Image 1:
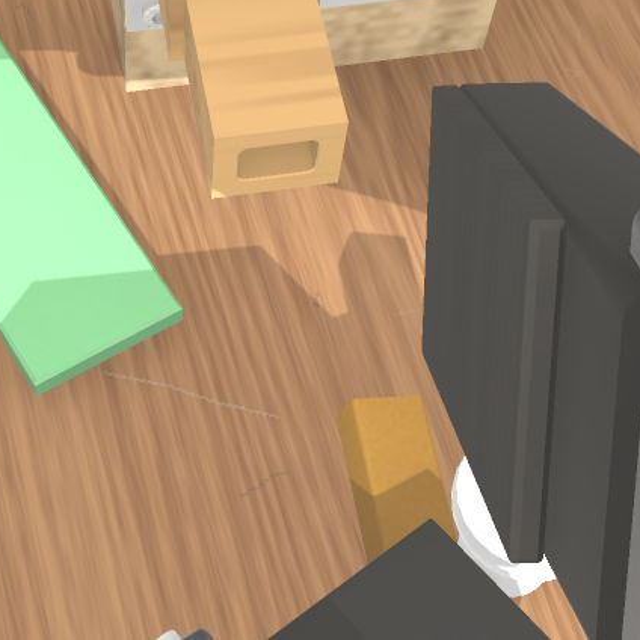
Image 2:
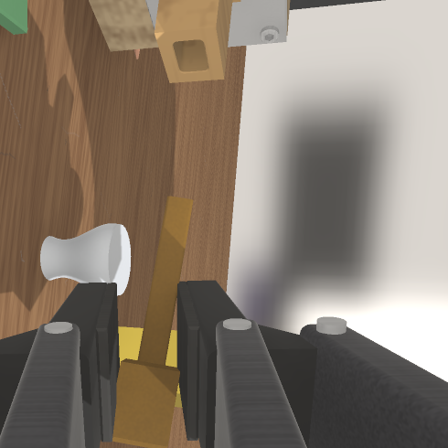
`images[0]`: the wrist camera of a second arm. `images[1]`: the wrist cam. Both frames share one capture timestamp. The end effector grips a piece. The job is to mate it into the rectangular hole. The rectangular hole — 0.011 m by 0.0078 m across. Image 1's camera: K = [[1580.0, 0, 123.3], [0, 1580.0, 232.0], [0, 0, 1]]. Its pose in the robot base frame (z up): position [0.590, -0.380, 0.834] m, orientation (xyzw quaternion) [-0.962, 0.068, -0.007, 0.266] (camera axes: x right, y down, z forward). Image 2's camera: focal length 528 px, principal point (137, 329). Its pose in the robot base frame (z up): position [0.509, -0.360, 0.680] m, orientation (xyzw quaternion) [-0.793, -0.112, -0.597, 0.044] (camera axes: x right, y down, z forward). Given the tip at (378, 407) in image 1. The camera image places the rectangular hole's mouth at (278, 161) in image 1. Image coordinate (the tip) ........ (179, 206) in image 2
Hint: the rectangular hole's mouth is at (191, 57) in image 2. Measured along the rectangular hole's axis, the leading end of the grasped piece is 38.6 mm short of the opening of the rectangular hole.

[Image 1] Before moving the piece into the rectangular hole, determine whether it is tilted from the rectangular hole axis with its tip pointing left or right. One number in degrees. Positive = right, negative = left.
1
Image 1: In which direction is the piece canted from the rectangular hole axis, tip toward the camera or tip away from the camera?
Toward
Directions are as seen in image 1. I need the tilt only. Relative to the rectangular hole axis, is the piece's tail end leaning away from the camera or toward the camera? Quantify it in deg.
3° away
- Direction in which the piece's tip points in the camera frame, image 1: [-0.14, -0.88, 0.46]
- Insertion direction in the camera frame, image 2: [0.13, -0.97, 0.20]
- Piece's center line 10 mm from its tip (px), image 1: (396, 482)
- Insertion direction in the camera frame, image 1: [-0.13, -0.85, 0.51]
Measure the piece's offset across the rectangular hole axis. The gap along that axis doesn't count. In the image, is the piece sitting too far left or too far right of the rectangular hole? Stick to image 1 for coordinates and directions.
Right
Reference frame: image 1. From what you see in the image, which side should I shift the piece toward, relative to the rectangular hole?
The left
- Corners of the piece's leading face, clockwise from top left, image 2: (167, 195), (193, 199), (190, 215), (166, 211)
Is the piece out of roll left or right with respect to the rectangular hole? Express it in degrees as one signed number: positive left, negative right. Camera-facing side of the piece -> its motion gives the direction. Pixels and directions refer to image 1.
-14
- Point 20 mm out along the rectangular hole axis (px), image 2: (182, 126)
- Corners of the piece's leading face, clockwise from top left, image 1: (352, 398), (423, 395), (404, 415), (334, 418)
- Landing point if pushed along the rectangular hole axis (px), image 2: (195, 72)
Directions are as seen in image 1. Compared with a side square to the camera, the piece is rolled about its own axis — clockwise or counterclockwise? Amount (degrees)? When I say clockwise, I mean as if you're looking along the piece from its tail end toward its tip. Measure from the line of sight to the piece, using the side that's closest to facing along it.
26° clockwise
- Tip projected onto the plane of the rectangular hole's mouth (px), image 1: (318, 155)
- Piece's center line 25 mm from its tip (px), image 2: (162, 300)
